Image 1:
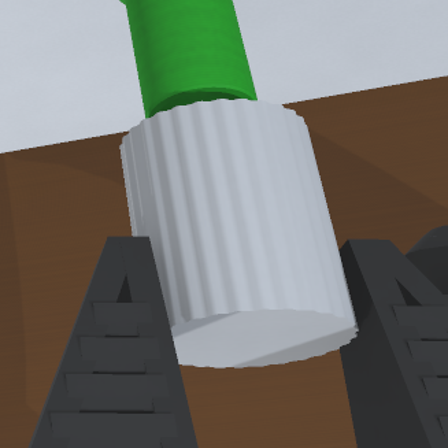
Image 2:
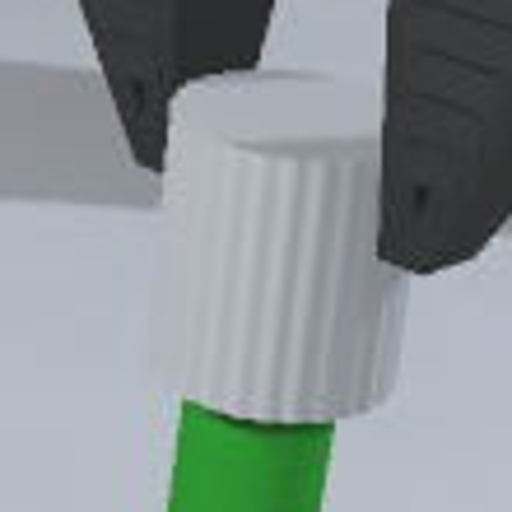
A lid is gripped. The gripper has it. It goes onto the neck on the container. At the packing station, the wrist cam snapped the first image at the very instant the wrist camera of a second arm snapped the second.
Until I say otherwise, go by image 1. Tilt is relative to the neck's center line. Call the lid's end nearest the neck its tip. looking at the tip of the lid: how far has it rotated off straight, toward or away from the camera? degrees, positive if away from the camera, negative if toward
-4°

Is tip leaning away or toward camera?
toward

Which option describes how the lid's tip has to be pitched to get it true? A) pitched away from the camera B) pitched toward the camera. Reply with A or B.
A
